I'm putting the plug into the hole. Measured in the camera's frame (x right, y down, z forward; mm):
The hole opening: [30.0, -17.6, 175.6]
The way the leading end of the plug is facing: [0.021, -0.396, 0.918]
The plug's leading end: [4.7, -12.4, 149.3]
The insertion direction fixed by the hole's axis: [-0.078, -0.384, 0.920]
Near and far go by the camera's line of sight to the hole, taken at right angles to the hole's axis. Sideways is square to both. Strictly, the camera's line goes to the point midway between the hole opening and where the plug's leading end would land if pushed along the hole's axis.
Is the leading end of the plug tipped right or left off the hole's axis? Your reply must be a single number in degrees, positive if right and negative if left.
+5
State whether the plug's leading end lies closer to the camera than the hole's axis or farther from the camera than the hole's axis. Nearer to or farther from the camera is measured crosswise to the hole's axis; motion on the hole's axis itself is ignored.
Closer
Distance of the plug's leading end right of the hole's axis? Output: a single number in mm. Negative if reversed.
-20.5
